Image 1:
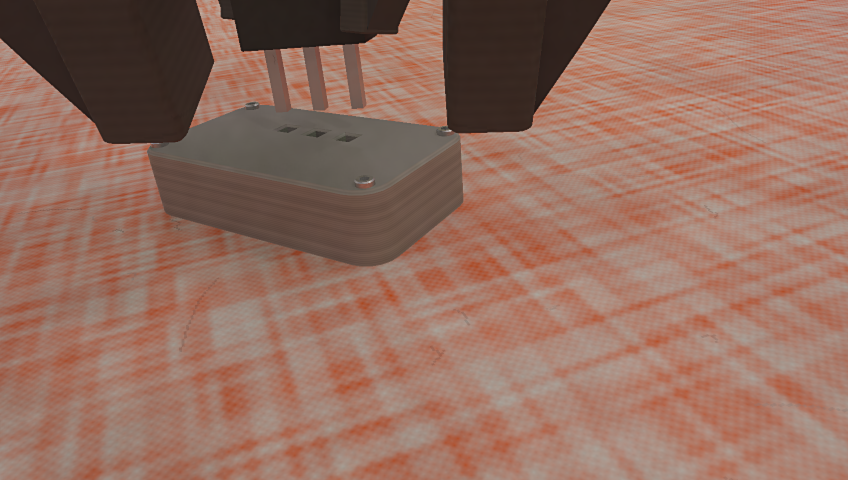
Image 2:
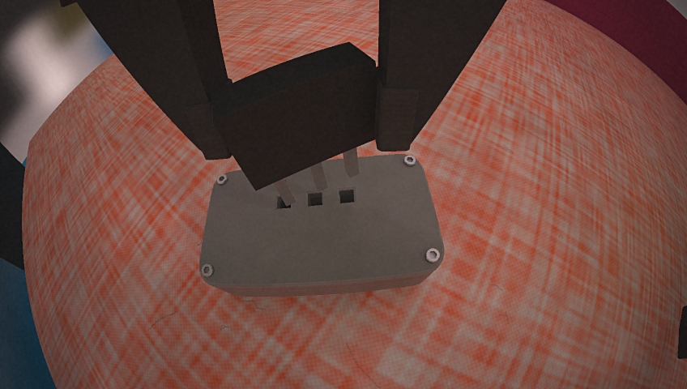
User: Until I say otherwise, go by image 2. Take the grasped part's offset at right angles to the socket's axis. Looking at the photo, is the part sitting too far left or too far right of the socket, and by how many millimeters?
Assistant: Too far right, 3.5 mm
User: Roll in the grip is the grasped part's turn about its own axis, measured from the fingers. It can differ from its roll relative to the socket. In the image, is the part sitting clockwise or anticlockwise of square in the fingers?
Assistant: anticlockwise
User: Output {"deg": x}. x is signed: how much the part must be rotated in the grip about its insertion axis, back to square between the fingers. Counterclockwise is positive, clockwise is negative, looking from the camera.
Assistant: {"deg": -24}
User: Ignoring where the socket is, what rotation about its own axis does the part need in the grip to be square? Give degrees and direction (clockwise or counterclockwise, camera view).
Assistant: 24° clockwise
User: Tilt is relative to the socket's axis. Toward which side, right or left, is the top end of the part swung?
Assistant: left
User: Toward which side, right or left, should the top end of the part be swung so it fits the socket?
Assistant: right
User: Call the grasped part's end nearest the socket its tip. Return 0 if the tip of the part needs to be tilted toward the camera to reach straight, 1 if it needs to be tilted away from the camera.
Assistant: 1
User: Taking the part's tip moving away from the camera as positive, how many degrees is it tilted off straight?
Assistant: -2°
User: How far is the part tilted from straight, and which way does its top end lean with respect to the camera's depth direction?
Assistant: 2 degrees, top end away from the camera
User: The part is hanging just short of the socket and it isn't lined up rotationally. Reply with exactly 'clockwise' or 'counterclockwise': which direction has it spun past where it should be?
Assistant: counterclockwise
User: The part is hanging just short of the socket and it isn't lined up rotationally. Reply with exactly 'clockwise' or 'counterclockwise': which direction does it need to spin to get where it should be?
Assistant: clockwise
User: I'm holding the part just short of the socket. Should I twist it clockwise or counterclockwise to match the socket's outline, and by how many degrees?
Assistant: Clockwise, 21 degrees.
